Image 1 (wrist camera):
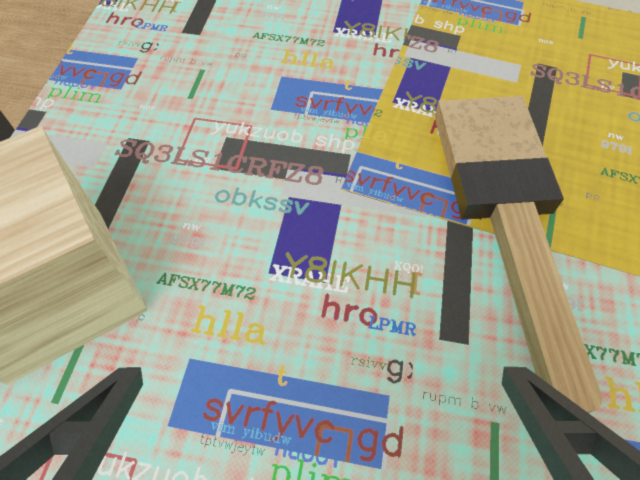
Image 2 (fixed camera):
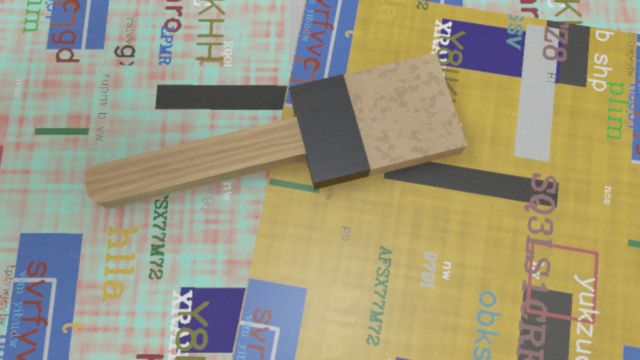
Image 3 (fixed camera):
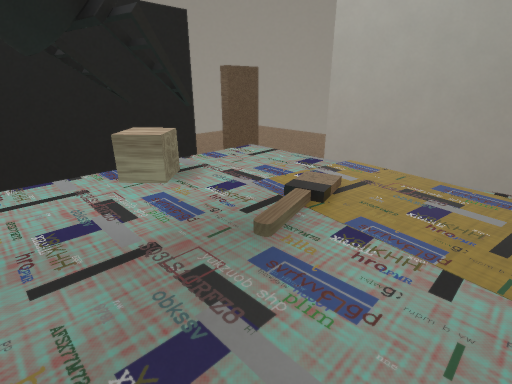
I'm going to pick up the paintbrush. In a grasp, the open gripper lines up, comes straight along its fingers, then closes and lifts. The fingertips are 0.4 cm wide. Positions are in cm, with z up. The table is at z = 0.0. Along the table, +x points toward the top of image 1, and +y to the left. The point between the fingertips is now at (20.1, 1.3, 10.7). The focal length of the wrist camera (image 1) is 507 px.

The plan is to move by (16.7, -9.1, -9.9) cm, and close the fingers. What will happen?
It's held firmly, and lifts cleanly.

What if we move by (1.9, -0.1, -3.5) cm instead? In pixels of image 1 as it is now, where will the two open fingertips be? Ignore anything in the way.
(193, 343) and (455, 343)

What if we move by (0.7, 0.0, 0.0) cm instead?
(148, 343) and (496, 343)

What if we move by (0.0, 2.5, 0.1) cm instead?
(23, 374) and (386, 374)

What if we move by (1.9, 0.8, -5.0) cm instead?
(175, 360) and (417, 360)

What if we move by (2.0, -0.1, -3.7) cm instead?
(196, 344) and (454, 343)

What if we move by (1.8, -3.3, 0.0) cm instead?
(299, 295) and (630, 294)

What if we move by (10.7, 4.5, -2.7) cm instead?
(93, 105) and (301, 104)
